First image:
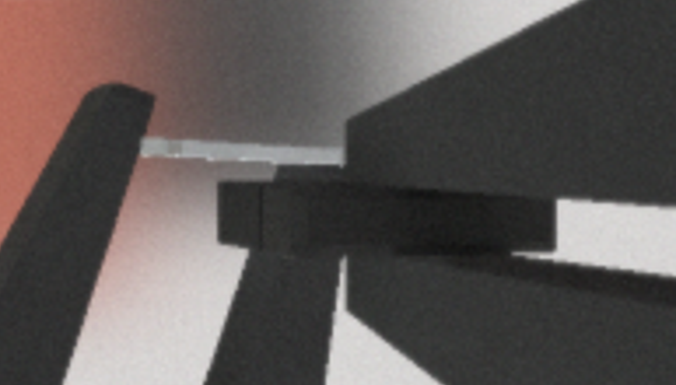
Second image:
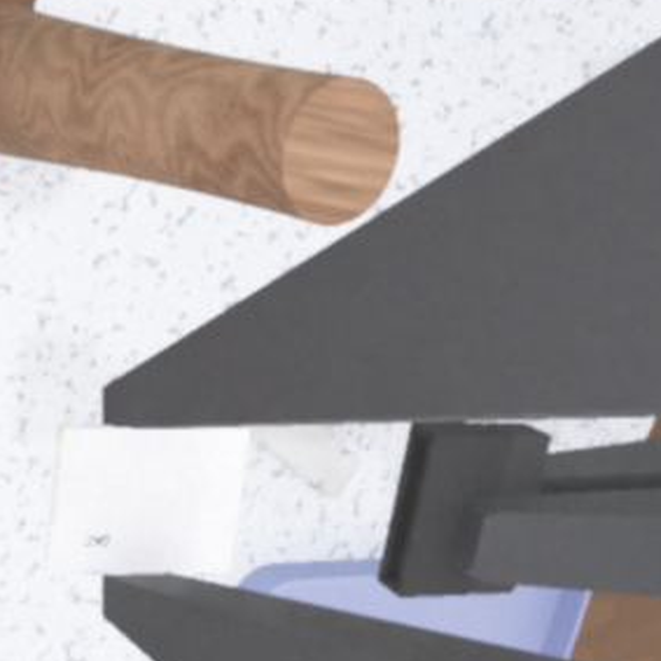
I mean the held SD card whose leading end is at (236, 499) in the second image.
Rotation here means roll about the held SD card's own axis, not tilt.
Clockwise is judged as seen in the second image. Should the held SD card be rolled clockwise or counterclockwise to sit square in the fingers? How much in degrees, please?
counterclockwise, 16°
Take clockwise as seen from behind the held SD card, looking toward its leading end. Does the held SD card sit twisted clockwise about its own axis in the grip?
yes
